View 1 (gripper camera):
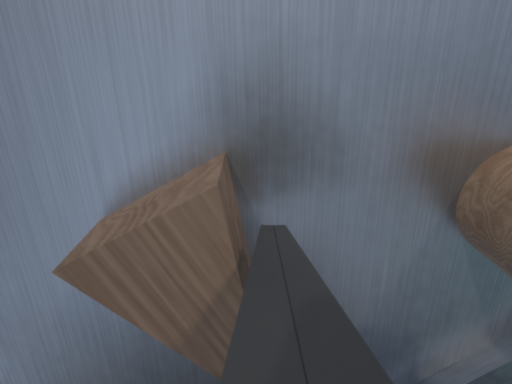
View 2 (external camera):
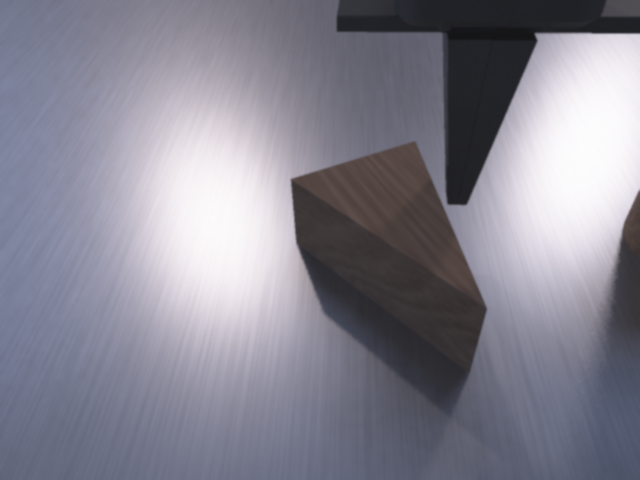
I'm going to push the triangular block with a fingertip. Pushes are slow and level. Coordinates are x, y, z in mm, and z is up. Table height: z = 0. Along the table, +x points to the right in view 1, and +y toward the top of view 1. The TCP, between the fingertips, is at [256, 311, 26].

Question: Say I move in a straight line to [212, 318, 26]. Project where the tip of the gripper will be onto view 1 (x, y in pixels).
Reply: [153, 219]

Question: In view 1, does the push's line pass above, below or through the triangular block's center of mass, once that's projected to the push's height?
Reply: Above it

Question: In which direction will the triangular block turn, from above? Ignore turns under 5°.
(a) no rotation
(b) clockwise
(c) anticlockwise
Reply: c
